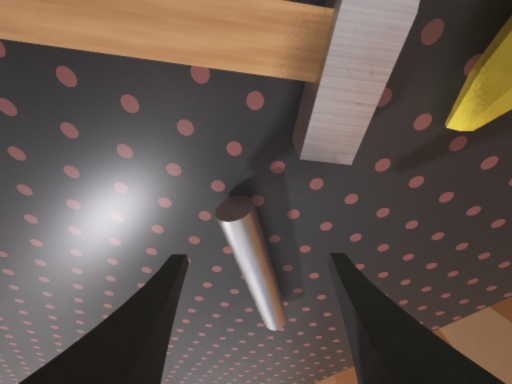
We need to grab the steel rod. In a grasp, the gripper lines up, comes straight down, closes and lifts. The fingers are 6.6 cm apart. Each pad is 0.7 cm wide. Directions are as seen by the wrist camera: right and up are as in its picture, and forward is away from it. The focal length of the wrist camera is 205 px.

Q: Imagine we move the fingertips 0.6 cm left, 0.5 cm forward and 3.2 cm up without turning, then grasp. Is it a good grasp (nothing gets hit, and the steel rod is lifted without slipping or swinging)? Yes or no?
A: No

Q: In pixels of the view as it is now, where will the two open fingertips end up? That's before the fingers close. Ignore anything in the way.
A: (177, 190) and (311, 189)

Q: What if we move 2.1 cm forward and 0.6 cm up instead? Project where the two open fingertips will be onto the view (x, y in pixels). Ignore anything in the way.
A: (200, 235) and (315, 234)

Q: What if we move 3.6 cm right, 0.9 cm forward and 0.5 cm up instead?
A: (262, 242) and (391, 241)

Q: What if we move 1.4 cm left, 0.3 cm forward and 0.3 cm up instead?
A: (161, 250) and (297, 249)

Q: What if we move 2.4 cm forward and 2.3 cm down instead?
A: (201, 284) and (313, 283)

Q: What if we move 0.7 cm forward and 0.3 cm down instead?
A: (192, 259) and (323, 258)
